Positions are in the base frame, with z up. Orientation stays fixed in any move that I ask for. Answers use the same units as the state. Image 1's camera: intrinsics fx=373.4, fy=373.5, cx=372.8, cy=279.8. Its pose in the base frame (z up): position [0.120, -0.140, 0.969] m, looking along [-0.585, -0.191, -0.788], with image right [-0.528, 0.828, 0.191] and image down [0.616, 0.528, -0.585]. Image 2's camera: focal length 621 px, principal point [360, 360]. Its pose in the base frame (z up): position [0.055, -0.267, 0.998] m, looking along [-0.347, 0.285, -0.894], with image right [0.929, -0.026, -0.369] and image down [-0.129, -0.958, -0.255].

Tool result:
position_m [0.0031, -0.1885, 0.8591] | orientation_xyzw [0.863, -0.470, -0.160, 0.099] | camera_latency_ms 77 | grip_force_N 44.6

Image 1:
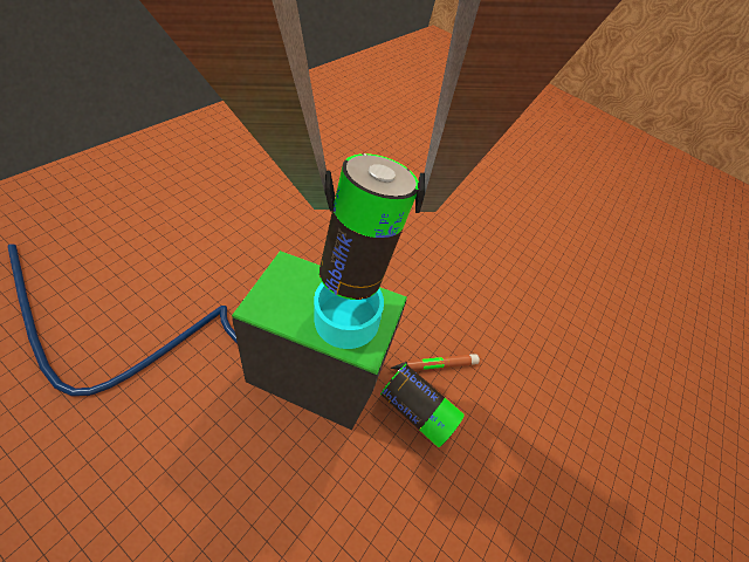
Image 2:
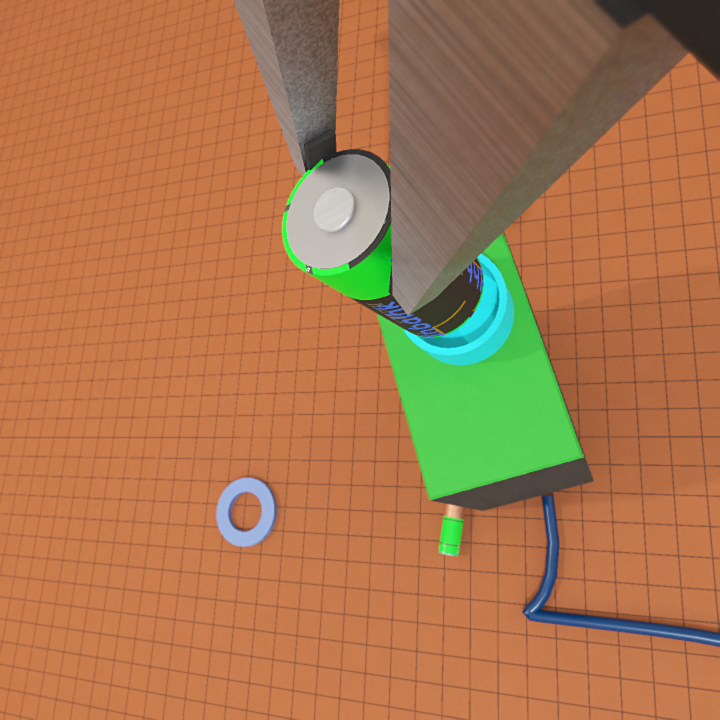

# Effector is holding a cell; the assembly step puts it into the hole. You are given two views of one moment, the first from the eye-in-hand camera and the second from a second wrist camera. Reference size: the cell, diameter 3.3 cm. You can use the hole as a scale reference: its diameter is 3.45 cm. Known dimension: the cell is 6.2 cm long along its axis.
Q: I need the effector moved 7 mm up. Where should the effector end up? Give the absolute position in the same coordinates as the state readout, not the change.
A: [0.0031, -0.1885, 0.8661]
